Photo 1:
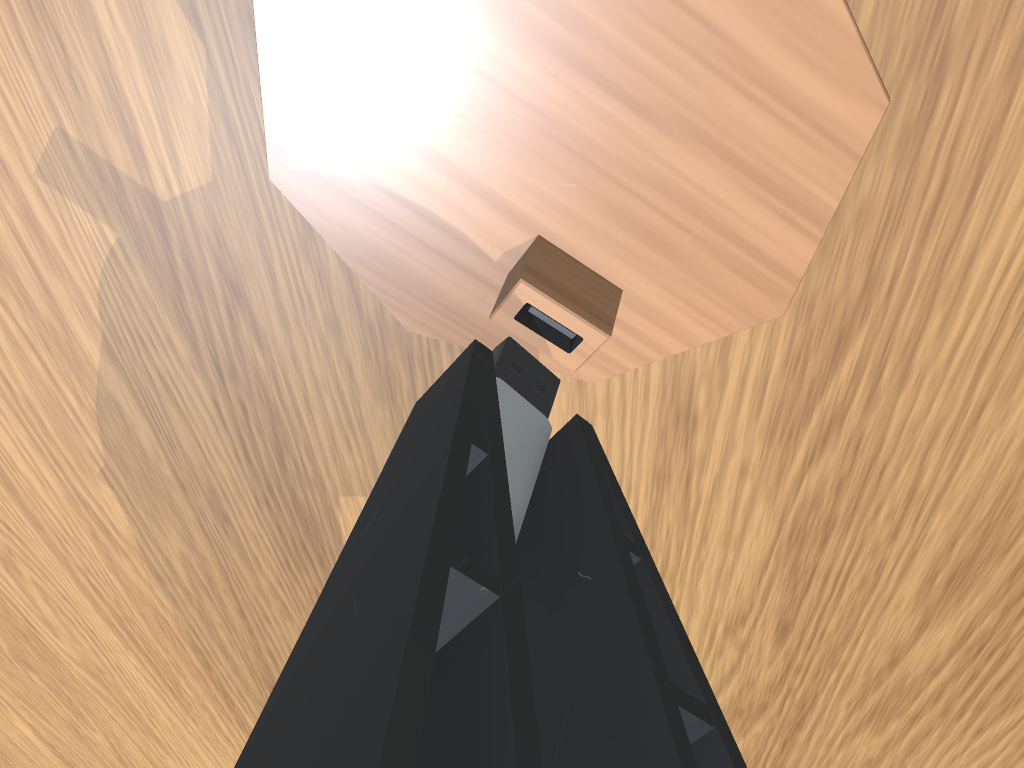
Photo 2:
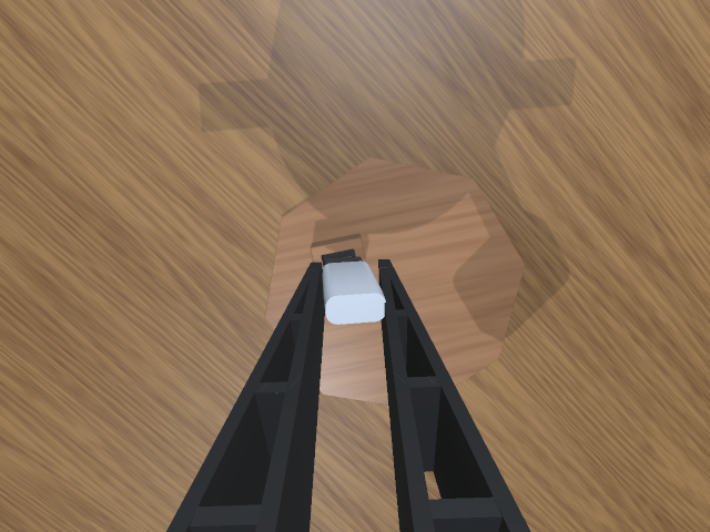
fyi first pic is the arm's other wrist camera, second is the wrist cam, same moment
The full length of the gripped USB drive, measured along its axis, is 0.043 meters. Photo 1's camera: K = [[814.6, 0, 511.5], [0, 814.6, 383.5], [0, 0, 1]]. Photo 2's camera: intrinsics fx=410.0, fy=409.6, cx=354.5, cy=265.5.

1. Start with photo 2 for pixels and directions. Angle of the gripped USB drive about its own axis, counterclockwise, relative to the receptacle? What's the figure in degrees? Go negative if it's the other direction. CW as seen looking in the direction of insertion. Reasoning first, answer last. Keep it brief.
Across its tip, its midline runs from (325, 264) to (361, 262)
Matched to the receptacle, that would run from (326, 267) to (360, 260)
So it's rolled about 9° clockwise
=> -9
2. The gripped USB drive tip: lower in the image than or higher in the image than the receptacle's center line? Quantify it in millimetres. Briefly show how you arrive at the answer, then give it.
Tip at (343, 263), receptacle at (338, 258)
Gap along the axis ≈ 11.2 mm
Pushed straight in, it lands at (343, 258)
Its miss has a component of 0.2 px up in the image
Scale that way ≈ 2.68 px/mm
Offset = 0.2 / 2.68 = 0.1 mm
=> Higher, 0.1 mm
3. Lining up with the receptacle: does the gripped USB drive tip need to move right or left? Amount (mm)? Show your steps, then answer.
Tip at (343, 263), receptacle at (338, 258)
Gap along the axis ≈ 11.2 mm
Pushed straight in, it lands at (343, 258)
Its miss has a component of 4.3 px right
Scale that way ≈ 2.73 px/mm
Offset = 4.3 / 2.73 = 1.6 mm
=> Left, 1.6 mm
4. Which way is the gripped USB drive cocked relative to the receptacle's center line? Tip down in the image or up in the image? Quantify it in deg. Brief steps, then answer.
Tip at (343, 263)
30 mm back along its center line: (351, 291)
If it were straight, that would be at (344, 284)
The difference has a component of 7.1 px down in the image
At about 3.61 px/mm, that's 7.1 / 3.61 = 2.0 mm
Its back end leans asin(2.0 / 30) = 4° that way, so its tip points up in the image
=> Up, 4°
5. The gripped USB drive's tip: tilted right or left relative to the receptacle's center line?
Left
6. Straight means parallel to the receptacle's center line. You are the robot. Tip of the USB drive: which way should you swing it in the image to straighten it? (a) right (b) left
a
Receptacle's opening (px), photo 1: (548, 328)
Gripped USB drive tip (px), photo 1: (527, 364)
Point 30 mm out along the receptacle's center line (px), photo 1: (506, 450)
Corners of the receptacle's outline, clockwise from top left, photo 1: (526, 301), (584, 338), (569, 354), (512, 318)
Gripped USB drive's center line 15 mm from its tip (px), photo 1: (505, 421)
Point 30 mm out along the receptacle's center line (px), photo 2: (338, 275)
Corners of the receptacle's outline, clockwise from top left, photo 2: (320, 255), (354, 248), (356, 261), (323, 268)
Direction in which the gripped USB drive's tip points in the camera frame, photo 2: [-0.10, -0.25, 0.96]
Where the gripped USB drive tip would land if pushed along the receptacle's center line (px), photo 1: (542, 323)
